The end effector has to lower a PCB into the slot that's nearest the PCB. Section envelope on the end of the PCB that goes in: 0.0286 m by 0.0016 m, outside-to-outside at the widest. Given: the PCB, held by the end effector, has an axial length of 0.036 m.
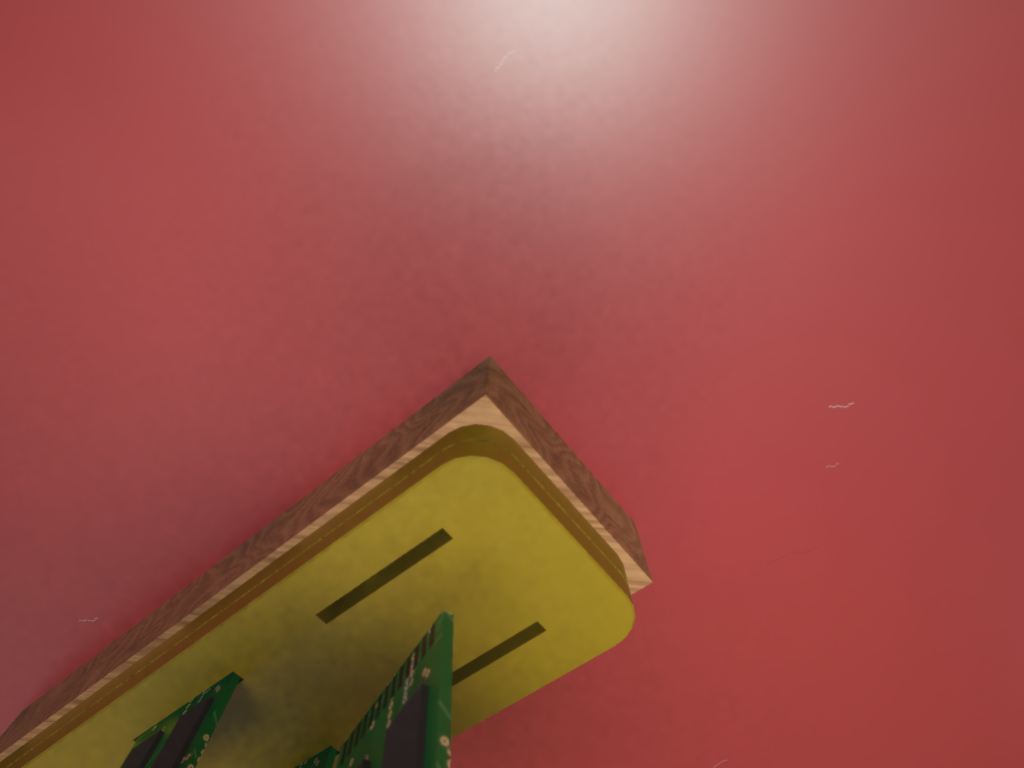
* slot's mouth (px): (382, 577)
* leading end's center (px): (394, 683)
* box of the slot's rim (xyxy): [315, 527, 453, 624]
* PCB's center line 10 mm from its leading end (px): (385, 752)
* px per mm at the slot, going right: 5.9
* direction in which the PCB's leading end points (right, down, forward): [-0.07, -0.38, 0.92]
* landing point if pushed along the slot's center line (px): (418, 573)

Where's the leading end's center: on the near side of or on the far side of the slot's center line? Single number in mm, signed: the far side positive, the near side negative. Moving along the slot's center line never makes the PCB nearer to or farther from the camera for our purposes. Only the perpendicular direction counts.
-2.6

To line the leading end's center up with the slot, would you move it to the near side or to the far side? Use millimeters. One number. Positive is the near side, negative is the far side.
-2.6

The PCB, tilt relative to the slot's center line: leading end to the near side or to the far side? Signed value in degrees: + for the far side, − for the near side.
+1

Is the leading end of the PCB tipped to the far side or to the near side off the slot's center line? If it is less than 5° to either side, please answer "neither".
neither

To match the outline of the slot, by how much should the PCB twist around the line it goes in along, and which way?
Clockwise, 18°.

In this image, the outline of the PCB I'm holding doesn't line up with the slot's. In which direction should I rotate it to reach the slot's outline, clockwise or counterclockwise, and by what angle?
Clockwise, 18°.

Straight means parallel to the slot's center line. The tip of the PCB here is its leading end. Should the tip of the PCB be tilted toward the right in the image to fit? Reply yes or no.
yes
